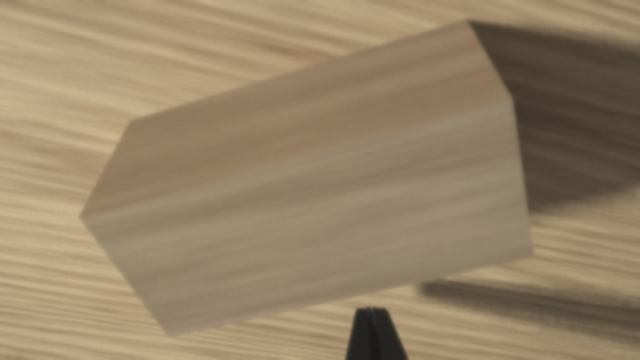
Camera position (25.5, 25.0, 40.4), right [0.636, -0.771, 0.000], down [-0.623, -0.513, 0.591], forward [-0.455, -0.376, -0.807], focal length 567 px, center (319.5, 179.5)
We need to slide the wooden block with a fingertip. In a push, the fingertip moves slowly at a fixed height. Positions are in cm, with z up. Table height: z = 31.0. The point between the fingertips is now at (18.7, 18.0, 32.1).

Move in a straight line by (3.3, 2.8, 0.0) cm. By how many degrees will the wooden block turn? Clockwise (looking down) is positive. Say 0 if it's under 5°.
-30

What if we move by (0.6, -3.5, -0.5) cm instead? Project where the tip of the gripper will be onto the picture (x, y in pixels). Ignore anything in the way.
(491, 348)

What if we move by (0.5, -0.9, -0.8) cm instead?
(410, 291)

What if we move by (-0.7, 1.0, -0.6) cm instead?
(315, 293)
